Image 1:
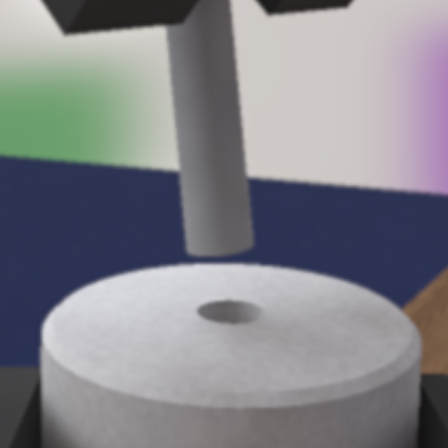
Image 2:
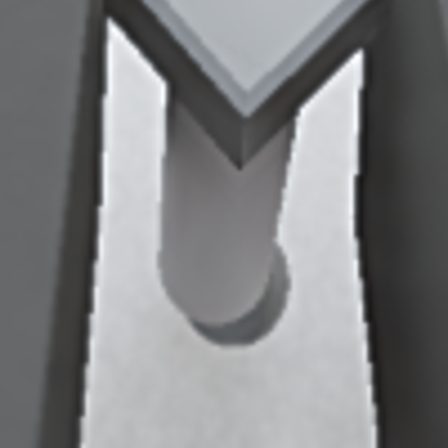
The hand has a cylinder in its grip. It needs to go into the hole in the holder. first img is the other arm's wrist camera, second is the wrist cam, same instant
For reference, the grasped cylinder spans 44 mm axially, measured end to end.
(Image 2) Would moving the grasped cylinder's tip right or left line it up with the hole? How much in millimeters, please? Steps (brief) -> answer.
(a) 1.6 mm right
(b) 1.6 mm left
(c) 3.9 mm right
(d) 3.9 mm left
Tip at [214, 260], hole at [233, 281]
Gap along the axis ≈ 6.4 mm
Pushed straight in, it lands at [204, 278]
Its miss has a component of 29.0 px left
Scale that way ≈ 17.9 px/mm
Offset = 29.0 / 17.9 = 1.6 mm
Answer: a

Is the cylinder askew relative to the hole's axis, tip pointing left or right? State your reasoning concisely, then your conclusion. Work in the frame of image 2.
Tip at [214, 260]
30 mm back along its center line: [237, 54]
If it were straight, that would be at [275, 142]
The difference has a component of 37.4 px left
At about 23.65 px/mm, that's 37.4 / 23.65 = 1.6 mm
Its back end leans asin(1.6 / 30) = 3° that way, so its tip points right
Answer: Right

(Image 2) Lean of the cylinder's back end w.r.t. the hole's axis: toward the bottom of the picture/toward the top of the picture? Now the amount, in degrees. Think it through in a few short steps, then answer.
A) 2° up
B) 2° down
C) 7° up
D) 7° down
Tip at [214, 260]
30 mm back along its center line: [237, 54]
If it were straight, that would be at [275, 142]
The difference has a component of 88.6 px toward the top of the picture
At about 25.94 px/mm, that's 88.6 / 25.94 = 3.4 mm
Its back end leans asin(3.4 / 30) = 7° that way, so its tip points toward the bottom of the picture
Answer: C
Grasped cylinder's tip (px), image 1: [220, 247]
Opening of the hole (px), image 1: [231, 311]
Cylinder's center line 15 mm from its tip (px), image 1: [204, 83]
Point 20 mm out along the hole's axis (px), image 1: [237, 97]
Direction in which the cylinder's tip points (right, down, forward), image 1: [0.09, 0.99, 0.05]
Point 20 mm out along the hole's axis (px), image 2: [272, 217]
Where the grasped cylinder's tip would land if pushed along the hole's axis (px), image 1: [218, 315]

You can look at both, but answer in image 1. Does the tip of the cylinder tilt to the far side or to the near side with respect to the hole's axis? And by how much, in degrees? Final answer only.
Near side, 2°

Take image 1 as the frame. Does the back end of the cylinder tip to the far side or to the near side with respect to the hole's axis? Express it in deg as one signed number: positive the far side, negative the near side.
2
